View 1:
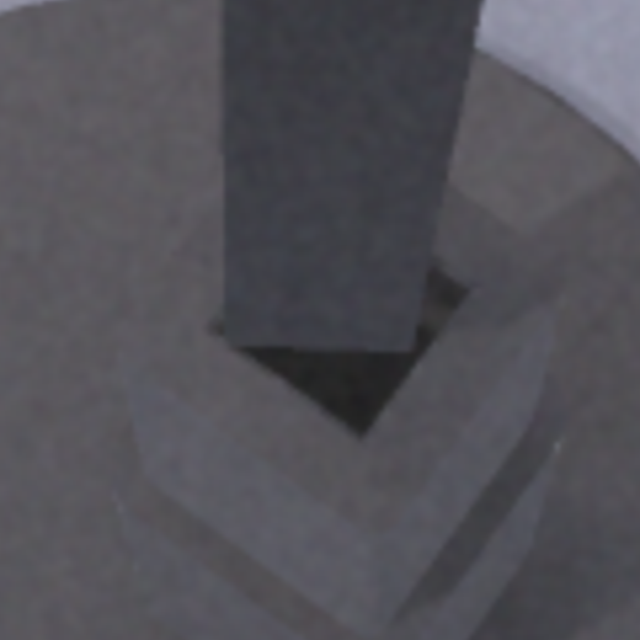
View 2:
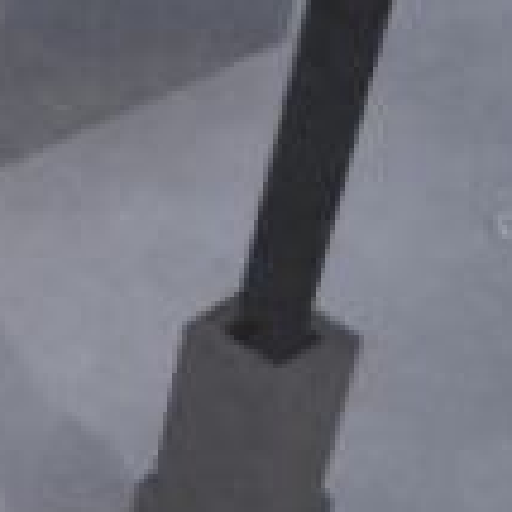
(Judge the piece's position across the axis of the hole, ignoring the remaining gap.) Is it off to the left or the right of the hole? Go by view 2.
left
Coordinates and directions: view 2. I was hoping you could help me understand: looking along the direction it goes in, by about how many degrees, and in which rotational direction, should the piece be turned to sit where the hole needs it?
34° clockwise
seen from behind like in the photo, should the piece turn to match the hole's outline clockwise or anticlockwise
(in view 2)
clockwise
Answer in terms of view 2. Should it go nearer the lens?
No
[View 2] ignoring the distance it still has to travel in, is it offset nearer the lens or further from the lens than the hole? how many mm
nearer the lens, 1.2 mm
